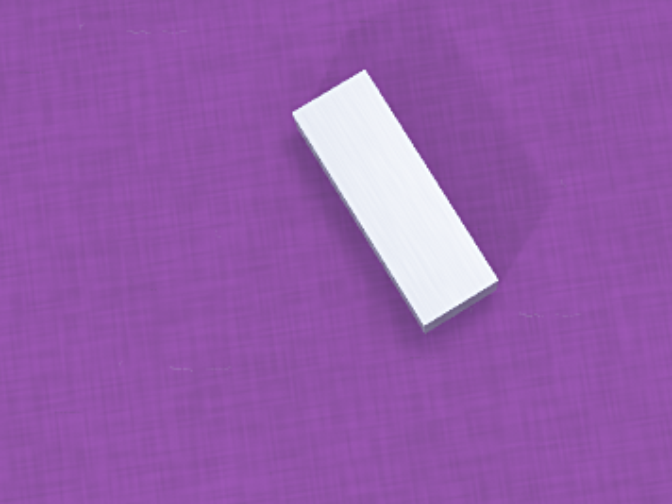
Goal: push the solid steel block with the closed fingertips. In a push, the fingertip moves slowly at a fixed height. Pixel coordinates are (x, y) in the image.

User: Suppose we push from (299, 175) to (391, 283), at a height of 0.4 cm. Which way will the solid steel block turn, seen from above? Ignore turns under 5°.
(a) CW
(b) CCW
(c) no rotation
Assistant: c
